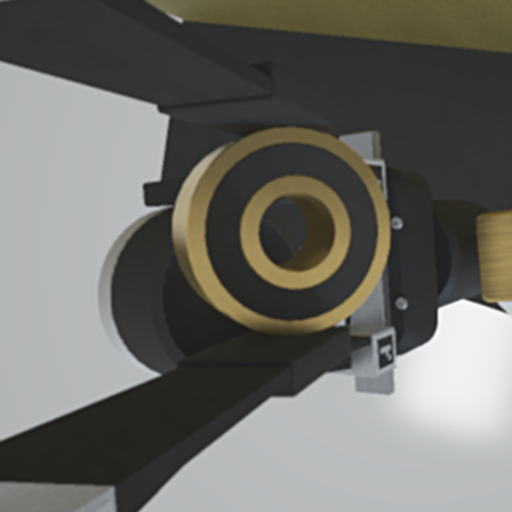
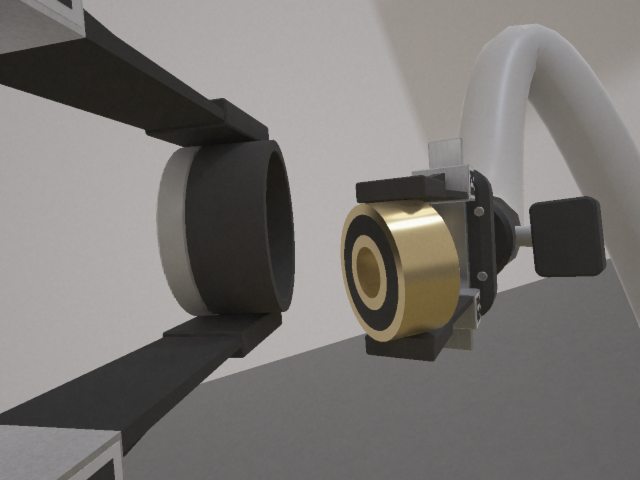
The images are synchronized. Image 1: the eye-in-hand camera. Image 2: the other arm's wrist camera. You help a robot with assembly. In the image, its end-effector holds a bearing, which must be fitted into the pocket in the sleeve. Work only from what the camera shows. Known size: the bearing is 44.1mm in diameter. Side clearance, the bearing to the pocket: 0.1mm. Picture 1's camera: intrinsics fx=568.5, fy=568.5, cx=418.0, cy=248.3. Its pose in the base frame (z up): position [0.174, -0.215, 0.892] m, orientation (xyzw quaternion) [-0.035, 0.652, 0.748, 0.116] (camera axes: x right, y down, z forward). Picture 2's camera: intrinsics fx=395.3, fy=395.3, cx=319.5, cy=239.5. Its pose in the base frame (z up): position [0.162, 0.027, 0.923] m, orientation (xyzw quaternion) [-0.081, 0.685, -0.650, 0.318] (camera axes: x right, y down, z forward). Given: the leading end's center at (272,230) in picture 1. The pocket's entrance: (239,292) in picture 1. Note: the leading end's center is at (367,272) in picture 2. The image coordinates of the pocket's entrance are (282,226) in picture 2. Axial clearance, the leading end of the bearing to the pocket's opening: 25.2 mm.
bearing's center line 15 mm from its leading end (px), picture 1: (292,231)
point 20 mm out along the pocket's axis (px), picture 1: (288,294)
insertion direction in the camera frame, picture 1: [-0.81, 0.02, 0.58]
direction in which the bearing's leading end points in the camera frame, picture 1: [-0.51, -0.06, 0.86]
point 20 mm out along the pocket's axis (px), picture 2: (348,221)
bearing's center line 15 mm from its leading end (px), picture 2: (407,265)
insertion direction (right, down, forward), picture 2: [-1.00, 0.06, 0.07]
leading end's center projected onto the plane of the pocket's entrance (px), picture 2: (290,277)
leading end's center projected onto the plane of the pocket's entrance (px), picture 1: (209,233)
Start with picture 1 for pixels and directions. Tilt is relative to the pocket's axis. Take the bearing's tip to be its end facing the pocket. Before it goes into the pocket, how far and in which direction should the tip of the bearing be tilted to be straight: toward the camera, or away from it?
23° toward the camera
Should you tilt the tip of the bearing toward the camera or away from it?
toward
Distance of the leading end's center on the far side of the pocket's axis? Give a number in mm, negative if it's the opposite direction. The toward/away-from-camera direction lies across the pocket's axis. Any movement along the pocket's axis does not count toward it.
-10
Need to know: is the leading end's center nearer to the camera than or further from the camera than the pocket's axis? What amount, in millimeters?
nearer, 10 mm
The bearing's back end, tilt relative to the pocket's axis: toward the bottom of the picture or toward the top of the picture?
down
